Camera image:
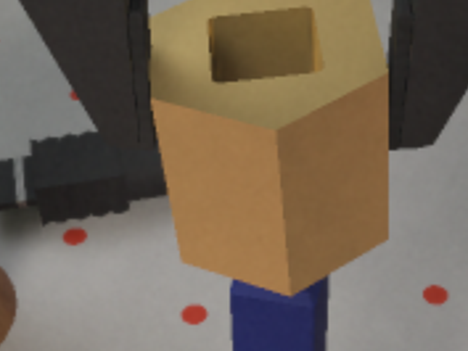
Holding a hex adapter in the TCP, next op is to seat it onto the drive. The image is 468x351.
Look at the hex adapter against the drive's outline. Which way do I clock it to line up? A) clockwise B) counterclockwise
A
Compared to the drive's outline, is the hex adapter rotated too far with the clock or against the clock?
against
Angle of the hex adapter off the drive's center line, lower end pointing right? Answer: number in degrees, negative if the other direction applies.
4
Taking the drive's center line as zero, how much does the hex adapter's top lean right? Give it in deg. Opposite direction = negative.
-4
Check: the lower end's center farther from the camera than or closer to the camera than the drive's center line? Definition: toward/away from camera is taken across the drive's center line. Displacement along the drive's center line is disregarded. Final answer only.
Closer
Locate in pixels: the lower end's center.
[279, 210]
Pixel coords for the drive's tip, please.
[280, 262]
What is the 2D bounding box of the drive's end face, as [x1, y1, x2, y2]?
[236, 230, 323, 294]
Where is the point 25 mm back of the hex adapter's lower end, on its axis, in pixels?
[266, 65]
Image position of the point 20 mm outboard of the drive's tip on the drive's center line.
[280, 159]
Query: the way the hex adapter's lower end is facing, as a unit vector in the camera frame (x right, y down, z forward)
[0.08, 0.71, 0.70]
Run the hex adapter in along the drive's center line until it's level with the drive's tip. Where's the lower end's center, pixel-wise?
[279, 270]
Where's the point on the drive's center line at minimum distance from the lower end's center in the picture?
[280, 201]
